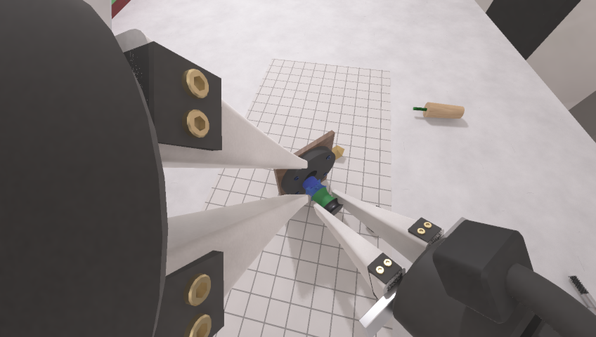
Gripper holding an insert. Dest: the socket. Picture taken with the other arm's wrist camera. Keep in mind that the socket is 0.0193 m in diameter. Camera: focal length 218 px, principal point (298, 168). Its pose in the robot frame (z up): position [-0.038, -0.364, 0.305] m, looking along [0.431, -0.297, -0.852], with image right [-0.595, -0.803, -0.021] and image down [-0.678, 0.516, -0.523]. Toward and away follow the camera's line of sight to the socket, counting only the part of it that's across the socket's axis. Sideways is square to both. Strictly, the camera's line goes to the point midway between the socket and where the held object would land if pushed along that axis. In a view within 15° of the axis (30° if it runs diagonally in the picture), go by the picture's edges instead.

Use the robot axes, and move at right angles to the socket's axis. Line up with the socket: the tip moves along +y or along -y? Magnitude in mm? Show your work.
Move right ≈ 6.8 mm, along [0.00, -0.94, 0.34]
Move farther from the camera ≈ -2.0 mm, along [0.00, -0.34, -0.94]
y: 6.8 × -0.94 + -2.0 × -0.34 = -5.7 mm
Final answer: -y, 5.7 mm
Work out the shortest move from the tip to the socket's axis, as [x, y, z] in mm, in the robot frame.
[0.0, -5.8, 4.2]
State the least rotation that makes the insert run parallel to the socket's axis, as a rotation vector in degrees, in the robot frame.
[0, 0, 0]
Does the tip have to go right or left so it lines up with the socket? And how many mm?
right, 6.8 mm
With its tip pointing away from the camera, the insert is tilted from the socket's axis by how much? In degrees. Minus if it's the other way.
0
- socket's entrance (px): (310, 176)
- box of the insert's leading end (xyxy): [302, 176, 313, 186]
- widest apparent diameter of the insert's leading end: 14 px
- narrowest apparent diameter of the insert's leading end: 5 px
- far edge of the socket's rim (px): (312, 178)
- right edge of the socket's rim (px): (316, 171)
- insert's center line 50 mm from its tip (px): (335, 212)
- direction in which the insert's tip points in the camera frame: [-0.59, -0.68, 0.43]
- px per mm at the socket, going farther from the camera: 0.3
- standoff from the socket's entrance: 2.0 mm
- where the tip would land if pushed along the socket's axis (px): (307, 180)
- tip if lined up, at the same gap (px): (311, 177)
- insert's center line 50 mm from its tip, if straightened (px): (335, 212)
